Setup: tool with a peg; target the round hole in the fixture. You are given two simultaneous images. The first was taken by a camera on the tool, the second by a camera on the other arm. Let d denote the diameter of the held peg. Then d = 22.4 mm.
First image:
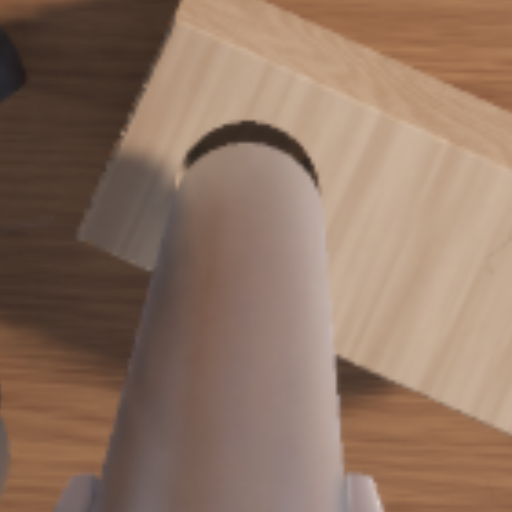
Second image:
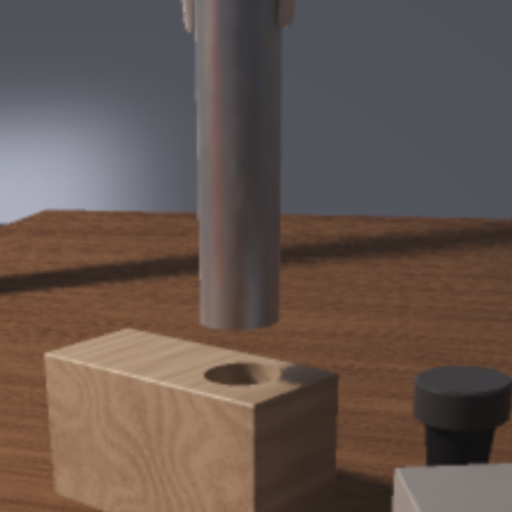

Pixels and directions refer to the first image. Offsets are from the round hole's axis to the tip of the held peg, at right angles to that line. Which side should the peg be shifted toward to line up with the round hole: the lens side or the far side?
the far side
